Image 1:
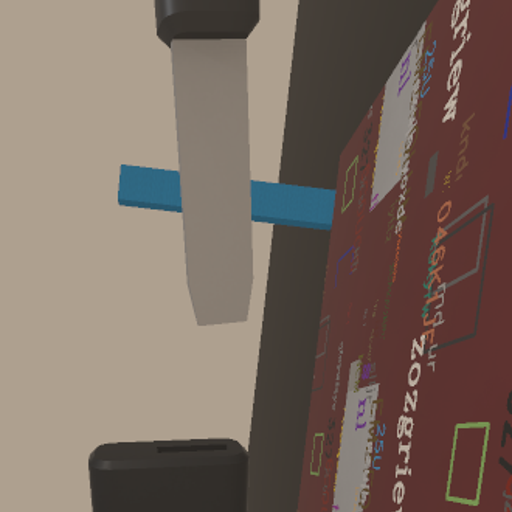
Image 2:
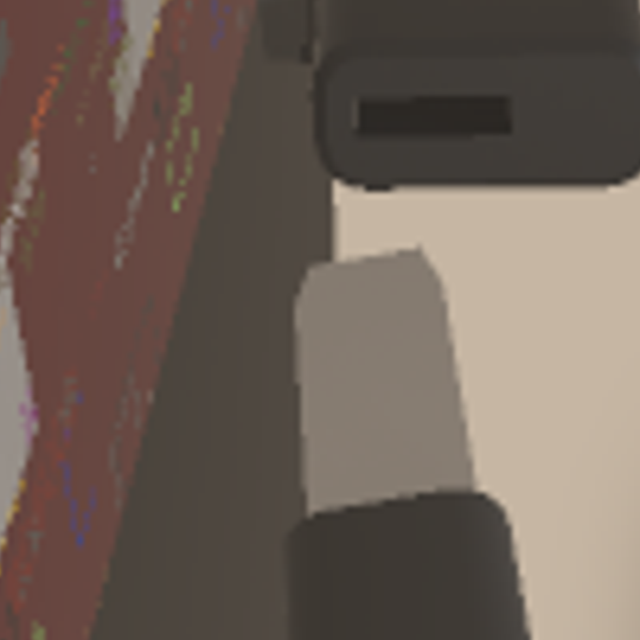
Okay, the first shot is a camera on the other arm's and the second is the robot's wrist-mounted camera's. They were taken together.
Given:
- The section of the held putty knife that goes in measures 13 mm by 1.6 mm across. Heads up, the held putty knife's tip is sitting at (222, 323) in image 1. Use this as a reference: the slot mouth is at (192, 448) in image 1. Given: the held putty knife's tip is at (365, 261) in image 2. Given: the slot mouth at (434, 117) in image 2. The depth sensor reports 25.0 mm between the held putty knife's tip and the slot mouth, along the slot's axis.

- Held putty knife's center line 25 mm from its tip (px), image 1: (215, 183)
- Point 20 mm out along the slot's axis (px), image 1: (192, 352)
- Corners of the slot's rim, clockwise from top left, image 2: (354, 98), (512, 96), (512, 135), (356, 137)
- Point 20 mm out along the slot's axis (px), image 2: (437, 199)
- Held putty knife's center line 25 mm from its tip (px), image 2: (381, 402)
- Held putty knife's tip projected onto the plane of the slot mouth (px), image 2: (367, 154)
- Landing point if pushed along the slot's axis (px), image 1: (221, 442)
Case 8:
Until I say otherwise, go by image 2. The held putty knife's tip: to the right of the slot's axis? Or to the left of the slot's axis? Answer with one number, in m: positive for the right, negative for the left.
-0.0065
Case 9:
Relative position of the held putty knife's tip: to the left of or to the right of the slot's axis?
Left
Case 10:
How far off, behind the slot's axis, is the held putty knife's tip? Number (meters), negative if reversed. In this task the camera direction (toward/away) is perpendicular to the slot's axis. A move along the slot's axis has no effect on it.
0.0037
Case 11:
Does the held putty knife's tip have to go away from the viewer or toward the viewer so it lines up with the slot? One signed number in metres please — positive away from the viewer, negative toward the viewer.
-0.0037
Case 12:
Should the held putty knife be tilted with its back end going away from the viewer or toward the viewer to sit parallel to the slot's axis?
Toward
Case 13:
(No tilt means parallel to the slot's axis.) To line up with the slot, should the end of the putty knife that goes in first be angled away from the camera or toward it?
away
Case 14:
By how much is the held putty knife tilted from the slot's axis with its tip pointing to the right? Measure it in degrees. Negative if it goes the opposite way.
-3
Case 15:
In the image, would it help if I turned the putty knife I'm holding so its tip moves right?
Yes
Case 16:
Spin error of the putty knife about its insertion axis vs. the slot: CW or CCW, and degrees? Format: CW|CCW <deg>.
CCW 8
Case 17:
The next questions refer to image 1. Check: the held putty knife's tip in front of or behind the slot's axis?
Behind
